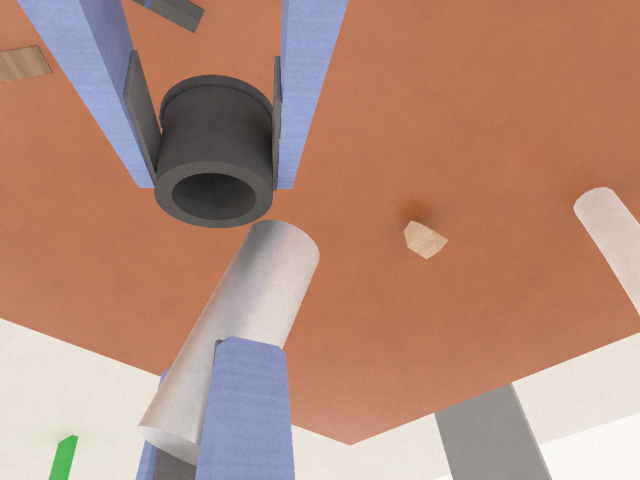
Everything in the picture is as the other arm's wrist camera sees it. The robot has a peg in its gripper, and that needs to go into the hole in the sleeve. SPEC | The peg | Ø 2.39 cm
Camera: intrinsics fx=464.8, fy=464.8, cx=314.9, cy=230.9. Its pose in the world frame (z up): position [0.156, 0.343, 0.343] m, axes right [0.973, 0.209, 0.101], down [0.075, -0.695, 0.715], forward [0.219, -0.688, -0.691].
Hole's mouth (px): (214, 198)
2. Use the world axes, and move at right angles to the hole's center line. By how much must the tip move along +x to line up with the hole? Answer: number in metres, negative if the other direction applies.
-0.0220
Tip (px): (283, 246)
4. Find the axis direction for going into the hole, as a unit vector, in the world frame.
[-0.01, 0.24, -0.97]
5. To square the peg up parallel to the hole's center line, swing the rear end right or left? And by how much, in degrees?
23 degrees right
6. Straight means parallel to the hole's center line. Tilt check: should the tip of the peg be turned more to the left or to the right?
left
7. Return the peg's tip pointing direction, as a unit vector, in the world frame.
[0.39, 0.13, -0.91]
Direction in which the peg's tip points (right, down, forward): [0.32, -0.71, 0.62]
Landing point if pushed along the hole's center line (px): (282, 223)
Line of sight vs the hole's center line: 55 degrees
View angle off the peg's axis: 55 degrees
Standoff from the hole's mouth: 0.0087 m
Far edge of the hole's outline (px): (217, 220)
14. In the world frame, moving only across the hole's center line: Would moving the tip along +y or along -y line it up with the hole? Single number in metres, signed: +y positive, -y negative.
0.0108
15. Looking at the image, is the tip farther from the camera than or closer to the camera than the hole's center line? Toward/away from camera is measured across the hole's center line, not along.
Farther
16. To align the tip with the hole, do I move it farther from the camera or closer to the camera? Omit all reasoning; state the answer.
Closer
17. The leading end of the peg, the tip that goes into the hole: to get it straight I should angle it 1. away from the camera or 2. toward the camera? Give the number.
2
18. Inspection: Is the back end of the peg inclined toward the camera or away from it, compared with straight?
The back end is inclined 8° toward the camera.
